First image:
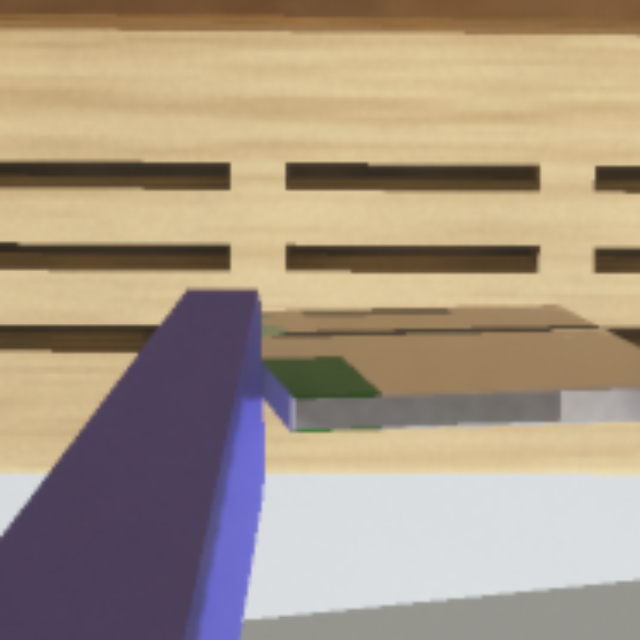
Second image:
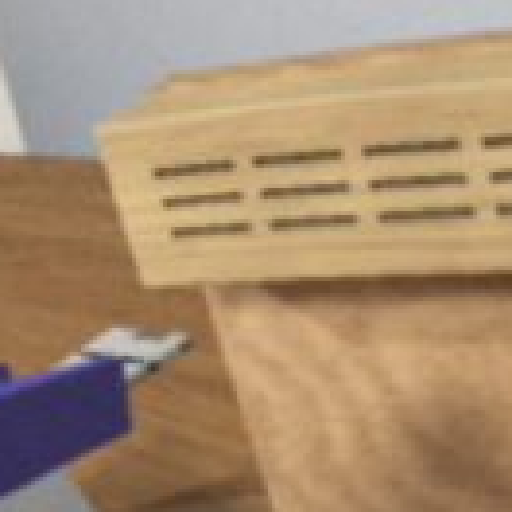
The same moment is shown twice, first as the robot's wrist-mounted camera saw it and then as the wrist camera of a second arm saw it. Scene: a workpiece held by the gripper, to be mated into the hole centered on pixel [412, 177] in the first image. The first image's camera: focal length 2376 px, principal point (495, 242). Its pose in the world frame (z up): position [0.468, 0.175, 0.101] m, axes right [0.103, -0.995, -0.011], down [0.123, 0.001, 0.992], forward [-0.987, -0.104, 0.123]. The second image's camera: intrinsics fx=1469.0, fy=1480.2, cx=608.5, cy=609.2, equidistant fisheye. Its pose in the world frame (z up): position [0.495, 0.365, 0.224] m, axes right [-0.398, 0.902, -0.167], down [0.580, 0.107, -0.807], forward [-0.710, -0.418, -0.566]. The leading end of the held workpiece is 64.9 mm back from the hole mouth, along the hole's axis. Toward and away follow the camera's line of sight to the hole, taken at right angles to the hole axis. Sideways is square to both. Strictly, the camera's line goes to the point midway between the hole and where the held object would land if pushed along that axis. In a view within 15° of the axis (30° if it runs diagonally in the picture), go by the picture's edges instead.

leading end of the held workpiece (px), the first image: (390, 323)
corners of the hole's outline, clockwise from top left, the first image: (284, 162), (540, 164), (540, 192), (284, 190)
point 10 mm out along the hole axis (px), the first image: (413, 188)
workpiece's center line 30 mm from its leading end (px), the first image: (494, 401)
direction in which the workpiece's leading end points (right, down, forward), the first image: [-0.24, -0.12, 0.96]
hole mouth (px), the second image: (313, 222)
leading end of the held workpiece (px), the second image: (153, 336)
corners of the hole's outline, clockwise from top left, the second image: (268, 220), (357, 214), (360, 224), (271, 231)
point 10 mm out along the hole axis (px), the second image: (291, 240)
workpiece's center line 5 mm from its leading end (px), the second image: (135, 348)
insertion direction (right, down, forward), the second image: [0.34, -0.59, 0.73]
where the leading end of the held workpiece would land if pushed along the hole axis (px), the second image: (316, 206)
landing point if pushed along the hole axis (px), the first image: (392, 216)
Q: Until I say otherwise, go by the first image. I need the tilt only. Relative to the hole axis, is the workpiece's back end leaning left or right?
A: right
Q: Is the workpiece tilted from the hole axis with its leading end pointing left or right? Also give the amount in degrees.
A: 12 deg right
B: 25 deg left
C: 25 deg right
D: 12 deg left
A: D
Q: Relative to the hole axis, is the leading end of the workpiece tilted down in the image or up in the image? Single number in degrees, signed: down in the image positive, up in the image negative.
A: 0
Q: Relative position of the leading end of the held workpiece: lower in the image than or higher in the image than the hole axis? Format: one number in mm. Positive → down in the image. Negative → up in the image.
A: 3.8
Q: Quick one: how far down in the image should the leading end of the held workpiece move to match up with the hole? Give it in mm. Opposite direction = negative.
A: -3.8
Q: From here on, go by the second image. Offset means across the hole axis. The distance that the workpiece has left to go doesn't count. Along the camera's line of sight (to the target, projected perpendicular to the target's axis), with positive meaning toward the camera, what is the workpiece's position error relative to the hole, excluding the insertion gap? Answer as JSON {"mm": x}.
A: {"mm": 3.5}
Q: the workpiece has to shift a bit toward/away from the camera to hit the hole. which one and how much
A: away, 3.5 mm
